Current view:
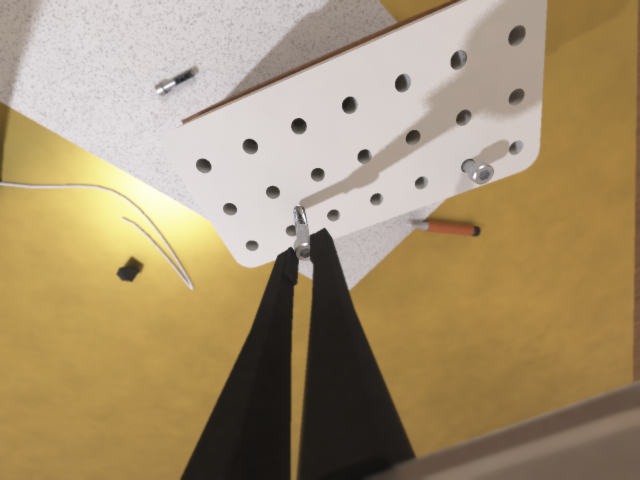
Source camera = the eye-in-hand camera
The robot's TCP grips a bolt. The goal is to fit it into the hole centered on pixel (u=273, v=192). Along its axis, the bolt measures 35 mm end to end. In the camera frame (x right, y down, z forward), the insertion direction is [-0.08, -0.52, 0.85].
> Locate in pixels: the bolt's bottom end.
(299, 210)

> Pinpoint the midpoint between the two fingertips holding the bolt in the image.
(304, 245)

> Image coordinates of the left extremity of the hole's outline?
(265, 191)

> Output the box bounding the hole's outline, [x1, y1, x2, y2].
[265, 185, 280, 198]

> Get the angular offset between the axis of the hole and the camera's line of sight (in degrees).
22

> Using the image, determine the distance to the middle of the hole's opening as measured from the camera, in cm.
14.5 cm

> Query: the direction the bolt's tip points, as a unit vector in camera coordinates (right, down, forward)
[-0.14, -0.59, 0.80]

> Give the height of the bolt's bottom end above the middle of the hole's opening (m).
0.0033

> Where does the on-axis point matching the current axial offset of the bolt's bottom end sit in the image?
(272, 195)

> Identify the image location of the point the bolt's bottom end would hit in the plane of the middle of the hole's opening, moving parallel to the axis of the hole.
(298, 207)

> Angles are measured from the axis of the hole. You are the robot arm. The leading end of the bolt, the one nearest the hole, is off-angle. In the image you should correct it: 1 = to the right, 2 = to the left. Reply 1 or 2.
1

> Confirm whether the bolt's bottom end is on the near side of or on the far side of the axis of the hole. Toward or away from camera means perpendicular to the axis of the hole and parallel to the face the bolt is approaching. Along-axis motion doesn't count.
far side

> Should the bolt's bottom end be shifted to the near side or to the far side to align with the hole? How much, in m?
0.0072 m to the near side

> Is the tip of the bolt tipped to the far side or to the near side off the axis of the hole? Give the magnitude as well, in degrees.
5° to the near side
